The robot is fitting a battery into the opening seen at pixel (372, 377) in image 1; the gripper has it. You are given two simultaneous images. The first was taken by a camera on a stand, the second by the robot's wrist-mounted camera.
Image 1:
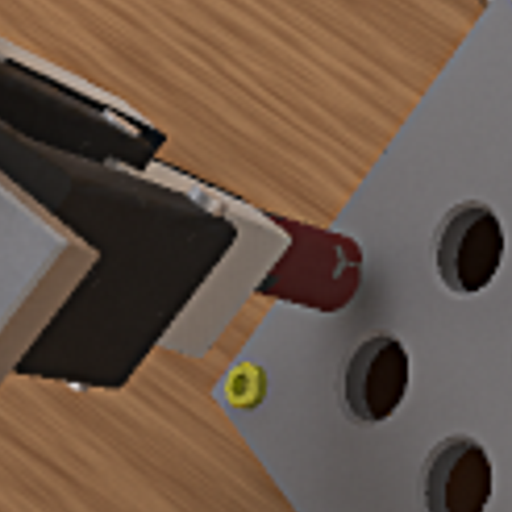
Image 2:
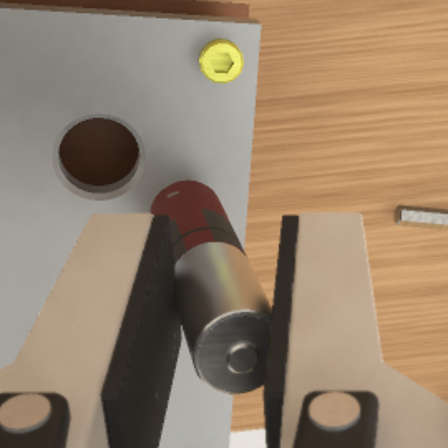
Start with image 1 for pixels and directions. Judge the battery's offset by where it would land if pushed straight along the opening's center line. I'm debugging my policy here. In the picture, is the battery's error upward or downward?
Upward
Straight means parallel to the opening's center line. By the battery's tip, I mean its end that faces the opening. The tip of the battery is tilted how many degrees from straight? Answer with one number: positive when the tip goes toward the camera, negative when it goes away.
+3°
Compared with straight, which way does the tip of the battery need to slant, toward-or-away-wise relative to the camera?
Away from the camera
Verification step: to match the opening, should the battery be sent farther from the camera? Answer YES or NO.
NO
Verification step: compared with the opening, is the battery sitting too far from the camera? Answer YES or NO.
YES
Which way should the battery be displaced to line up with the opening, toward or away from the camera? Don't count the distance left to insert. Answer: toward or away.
toward
